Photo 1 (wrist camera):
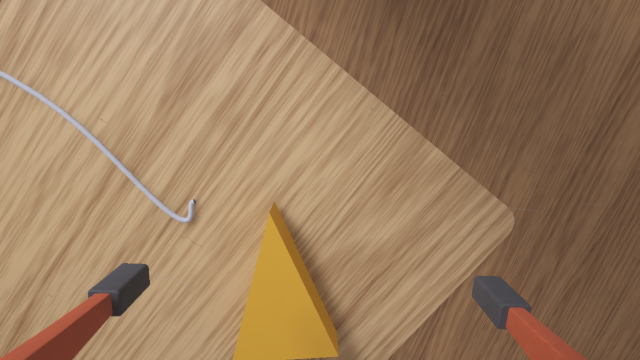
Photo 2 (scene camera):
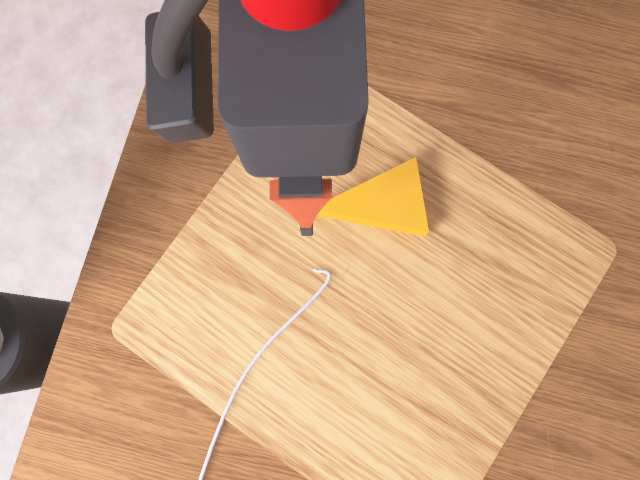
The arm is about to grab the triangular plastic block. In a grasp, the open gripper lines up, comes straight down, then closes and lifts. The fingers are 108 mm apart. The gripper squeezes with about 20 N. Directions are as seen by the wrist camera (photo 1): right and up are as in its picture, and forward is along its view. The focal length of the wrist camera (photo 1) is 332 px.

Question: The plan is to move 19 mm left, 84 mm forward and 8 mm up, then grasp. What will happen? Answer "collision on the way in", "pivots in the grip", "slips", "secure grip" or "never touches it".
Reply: secure grip

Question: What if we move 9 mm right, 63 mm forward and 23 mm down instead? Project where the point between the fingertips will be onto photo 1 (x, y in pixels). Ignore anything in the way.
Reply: (332, 288)

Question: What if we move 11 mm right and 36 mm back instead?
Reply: (357, 328)

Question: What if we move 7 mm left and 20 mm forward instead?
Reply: (296, 264)

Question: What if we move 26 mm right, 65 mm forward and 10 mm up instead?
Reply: (364, 224)

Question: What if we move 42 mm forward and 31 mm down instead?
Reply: (314, 319)

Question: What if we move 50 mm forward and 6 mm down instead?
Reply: (314, 261)
